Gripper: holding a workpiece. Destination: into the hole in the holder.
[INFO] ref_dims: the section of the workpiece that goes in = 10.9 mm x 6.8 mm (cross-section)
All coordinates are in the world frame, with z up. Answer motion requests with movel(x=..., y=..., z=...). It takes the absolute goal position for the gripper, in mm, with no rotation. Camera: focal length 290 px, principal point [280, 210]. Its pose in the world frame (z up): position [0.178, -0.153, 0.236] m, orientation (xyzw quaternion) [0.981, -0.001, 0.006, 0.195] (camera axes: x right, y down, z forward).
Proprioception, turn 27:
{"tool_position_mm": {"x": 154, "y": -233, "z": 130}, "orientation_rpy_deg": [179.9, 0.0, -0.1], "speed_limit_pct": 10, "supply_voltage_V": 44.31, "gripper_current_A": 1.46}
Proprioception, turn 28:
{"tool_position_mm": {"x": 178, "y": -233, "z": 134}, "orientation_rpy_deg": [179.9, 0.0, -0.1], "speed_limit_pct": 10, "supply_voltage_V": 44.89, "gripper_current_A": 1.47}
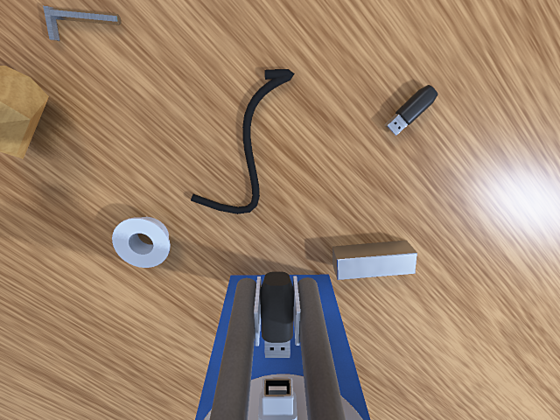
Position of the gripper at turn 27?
{"x": 154, "y": -233, "z": 130}
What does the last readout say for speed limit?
10%
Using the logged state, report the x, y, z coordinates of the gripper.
{"x": 178, "y": -233, "z": 134}
